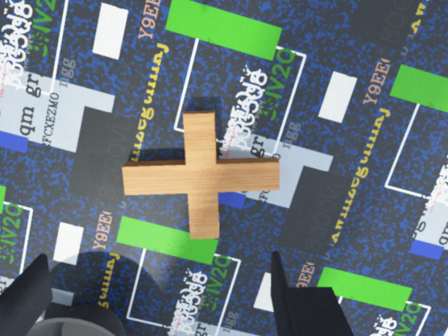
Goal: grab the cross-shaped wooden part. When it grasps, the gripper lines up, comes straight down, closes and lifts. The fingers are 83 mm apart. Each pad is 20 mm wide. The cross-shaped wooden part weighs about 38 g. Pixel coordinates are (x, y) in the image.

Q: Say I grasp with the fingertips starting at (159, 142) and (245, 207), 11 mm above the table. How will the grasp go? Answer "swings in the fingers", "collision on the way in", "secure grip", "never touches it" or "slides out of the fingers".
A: secure grip
